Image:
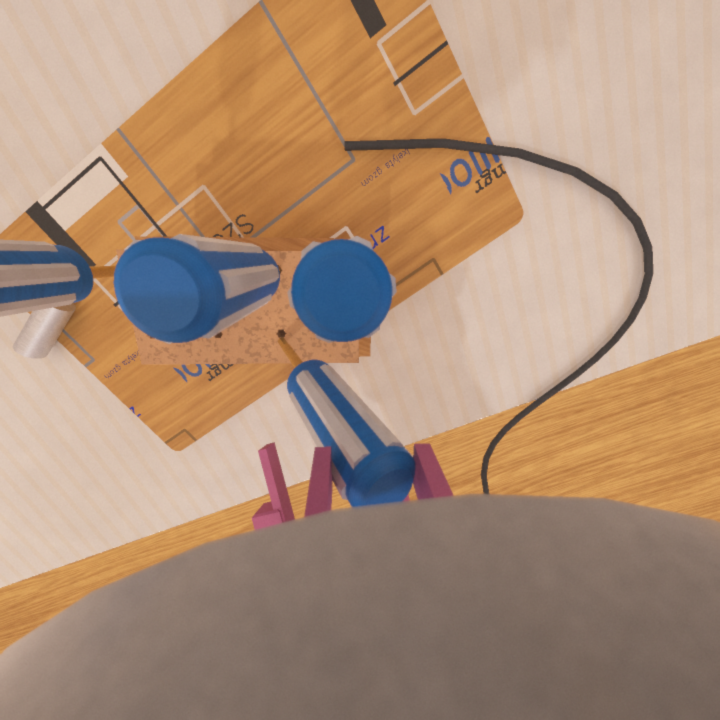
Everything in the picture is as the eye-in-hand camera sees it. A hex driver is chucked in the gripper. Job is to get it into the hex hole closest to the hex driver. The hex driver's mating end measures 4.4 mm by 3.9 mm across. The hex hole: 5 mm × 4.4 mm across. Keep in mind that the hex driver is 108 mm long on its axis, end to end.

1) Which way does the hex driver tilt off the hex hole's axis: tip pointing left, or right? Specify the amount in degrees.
Left, 24°
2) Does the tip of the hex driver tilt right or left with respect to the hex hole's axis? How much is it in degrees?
Left, 24°
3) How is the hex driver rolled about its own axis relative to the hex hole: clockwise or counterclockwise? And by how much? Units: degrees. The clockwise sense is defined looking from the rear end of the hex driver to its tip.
Unclear from this view: probably between 26° clockwise and 2° counterclockwise. I'd look again from closer, or from another side.
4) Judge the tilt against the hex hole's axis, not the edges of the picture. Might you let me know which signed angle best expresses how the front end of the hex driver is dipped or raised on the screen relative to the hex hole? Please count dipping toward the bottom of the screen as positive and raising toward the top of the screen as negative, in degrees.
-7°
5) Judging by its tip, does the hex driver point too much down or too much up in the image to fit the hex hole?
up
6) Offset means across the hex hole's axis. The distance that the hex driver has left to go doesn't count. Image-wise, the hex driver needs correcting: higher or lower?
Higher
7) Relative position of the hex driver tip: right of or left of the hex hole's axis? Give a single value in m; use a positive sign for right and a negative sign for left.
0.0000
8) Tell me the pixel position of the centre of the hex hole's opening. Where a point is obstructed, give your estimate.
(281, 333)
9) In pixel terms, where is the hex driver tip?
(281, 340)
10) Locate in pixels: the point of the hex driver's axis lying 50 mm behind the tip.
(312, 384)
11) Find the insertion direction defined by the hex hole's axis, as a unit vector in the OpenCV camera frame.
[-0.05, -0.31, 0.95]
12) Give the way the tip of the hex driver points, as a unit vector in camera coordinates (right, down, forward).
[-0.45, -0.39, 0.81]
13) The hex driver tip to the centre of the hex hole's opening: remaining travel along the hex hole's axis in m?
0.0009 m
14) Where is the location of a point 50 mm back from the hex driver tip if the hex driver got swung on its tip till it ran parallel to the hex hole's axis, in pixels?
(255, 375)
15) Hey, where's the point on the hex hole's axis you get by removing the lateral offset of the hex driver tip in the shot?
(281, 334)
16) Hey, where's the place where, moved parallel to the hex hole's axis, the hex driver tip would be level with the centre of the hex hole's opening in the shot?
(281, 340)
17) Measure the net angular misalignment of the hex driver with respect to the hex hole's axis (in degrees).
25°
